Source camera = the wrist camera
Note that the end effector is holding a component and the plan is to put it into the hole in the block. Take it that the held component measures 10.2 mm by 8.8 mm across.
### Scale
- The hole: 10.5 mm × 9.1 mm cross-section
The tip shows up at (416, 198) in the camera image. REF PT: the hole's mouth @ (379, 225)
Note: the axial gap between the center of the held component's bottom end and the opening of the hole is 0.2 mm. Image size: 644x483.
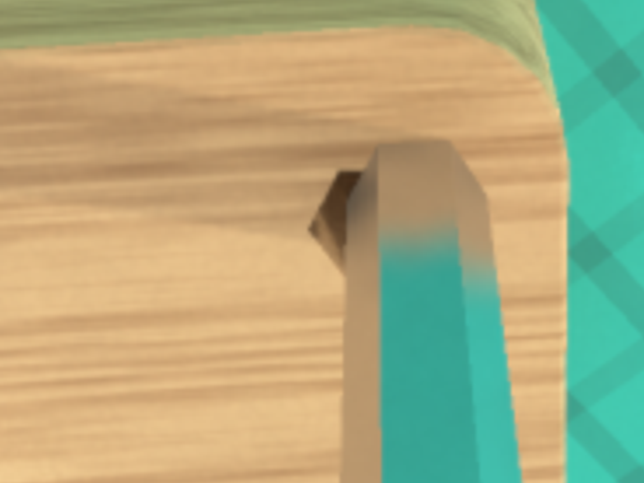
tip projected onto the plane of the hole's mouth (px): (416, 197)
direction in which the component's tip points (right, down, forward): [-0.02, -0.63, 0.78]
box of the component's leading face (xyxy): [350, 140, 482, 254]
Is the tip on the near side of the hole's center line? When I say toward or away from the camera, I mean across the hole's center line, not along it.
yes
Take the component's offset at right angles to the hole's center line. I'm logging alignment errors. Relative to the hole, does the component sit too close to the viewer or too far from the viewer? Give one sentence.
It sits too close to the viewer.
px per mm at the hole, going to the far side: 12.3
